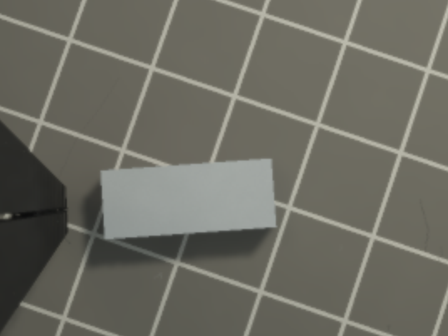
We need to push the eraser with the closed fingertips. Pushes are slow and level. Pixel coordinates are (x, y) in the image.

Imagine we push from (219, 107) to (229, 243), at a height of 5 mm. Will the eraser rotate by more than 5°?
Yes
